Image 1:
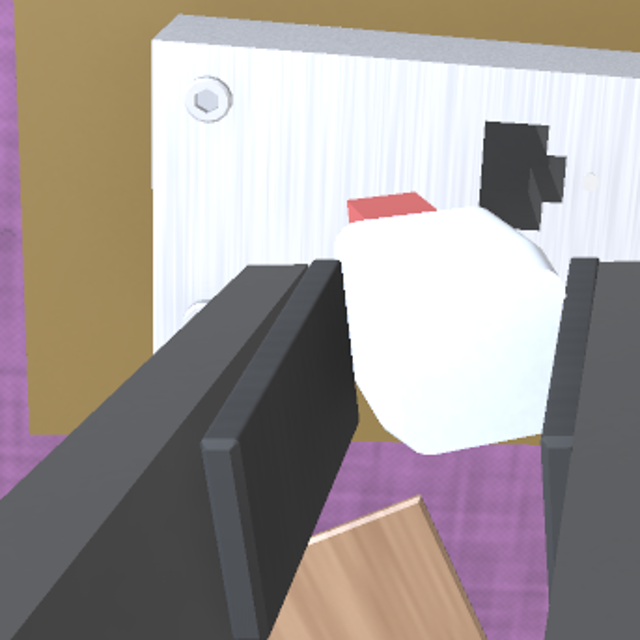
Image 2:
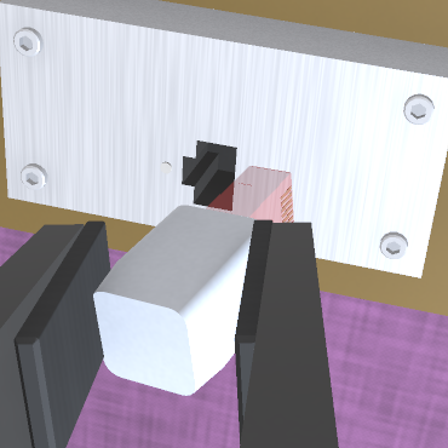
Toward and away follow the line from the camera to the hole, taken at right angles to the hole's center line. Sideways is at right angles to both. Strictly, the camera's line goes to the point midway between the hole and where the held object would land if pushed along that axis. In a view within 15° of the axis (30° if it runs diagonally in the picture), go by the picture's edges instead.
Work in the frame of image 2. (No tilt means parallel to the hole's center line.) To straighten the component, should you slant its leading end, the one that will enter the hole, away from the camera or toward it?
away
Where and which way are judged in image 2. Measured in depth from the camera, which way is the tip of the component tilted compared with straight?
Toward the camera
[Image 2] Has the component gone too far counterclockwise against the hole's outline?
Yes
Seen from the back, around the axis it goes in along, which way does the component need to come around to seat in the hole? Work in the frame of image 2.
Clockwise
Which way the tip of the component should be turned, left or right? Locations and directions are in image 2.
It should be turned to the left.
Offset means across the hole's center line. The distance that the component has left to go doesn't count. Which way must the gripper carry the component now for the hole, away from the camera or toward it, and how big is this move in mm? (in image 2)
Away from the camera, 9.5 mm.
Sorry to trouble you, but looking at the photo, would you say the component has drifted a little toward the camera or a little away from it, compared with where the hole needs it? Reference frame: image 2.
toward
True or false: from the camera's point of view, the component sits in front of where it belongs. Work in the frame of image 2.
True
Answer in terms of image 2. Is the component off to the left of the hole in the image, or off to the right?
It's off to the right.
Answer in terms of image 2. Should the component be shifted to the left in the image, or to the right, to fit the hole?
It should be shifted to the left.
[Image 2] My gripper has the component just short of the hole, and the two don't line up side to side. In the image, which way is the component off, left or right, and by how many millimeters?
Right, 10.1 mm
